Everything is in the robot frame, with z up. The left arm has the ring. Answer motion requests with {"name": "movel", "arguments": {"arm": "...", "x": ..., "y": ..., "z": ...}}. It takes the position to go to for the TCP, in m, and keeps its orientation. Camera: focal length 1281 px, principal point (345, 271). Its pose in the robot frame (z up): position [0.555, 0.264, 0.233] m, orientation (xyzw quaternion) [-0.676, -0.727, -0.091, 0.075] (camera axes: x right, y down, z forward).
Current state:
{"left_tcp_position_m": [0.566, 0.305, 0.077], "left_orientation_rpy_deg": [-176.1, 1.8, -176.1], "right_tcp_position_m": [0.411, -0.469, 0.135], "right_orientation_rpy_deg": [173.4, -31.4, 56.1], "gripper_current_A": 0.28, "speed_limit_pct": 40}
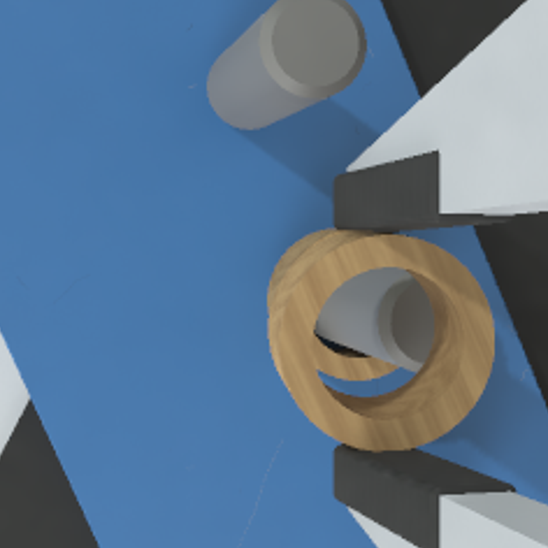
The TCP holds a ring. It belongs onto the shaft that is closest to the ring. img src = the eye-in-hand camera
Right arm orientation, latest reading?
[173.4, -31.4, 56.1]

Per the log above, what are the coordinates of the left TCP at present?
[0.566, 0.305, 0.077]

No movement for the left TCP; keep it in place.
{"name": "movel", "arguments": {"arm": "left", "x": 0.566, "y": 0.305, "z": 0.077}}
